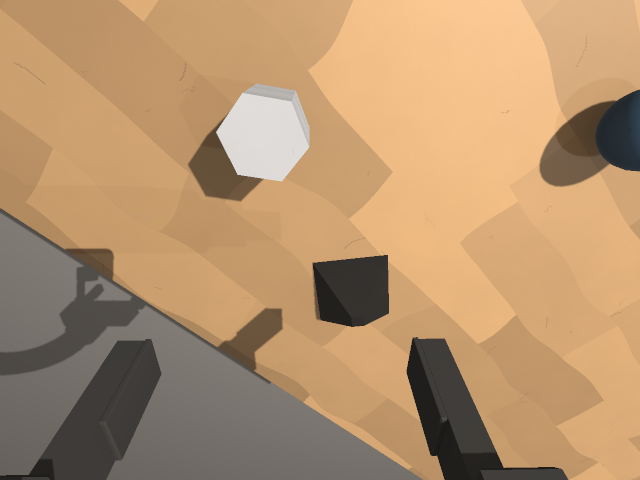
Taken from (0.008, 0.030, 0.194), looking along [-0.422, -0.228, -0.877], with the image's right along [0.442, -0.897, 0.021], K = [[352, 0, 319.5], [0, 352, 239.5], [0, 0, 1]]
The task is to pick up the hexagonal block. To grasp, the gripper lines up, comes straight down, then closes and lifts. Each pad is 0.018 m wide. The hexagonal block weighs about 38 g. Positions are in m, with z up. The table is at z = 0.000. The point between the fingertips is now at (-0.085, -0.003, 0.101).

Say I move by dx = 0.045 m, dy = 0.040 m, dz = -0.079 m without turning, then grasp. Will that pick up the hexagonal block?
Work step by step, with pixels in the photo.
Open fingertips: (159, 143) and (350, 144)
Their height above the table: 0.021 m
Way in: clear.
The fingers overlap it by 0.020 m from their tips.
Width at the pads: 0.037 m
Once gripped, the pads press on it about 10° from head-on.
Weight: about 38 g
Center of mass: (268, 129), 0.007 m horizontally from the middle of where it's gripped
The pads can hold that.
Answer: Yes.
